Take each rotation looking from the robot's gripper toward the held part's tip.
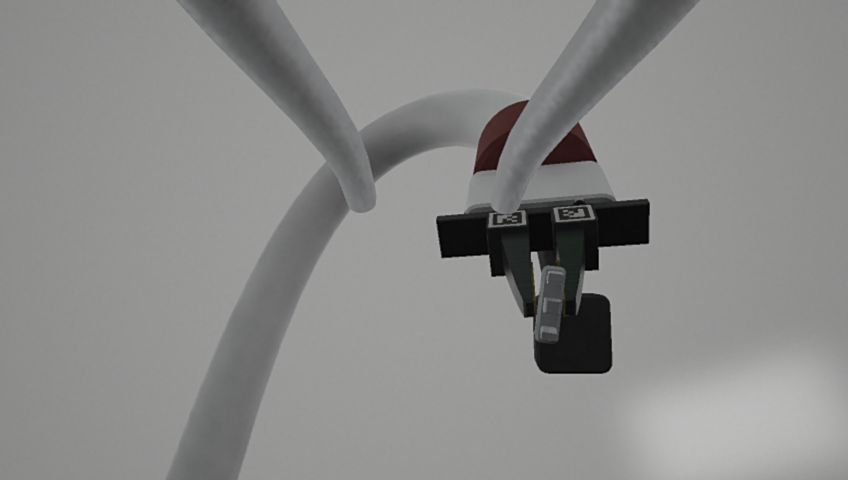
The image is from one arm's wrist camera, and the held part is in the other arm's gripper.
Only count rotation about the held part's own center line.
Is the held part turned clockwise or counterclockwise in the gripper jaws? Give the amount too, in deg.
11° counterclockwise
